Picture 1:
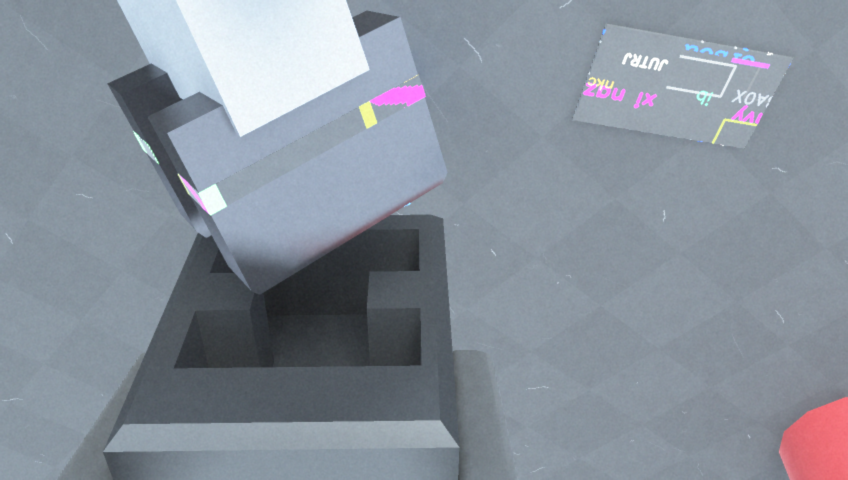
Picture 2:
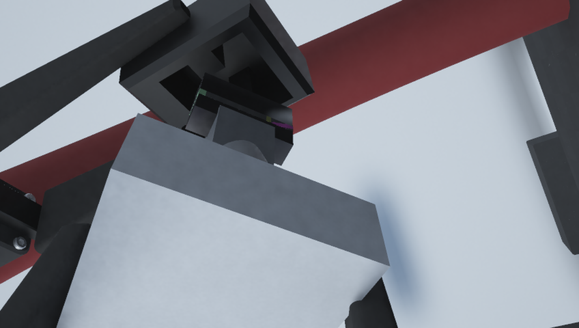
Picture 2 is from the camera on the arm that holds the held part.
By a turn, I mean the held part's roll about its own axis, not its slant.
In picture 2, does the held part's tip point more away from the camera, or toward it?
away

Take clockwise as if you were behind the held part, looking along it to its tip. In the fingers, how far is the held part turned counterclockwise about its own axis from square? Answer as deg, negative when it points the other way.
-26

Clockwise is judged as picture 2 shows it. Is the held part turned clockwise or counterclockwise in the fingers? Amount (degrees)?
26° clockwise

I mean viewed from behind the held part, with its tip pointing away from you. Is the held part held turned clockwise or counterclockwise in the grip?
clockwise
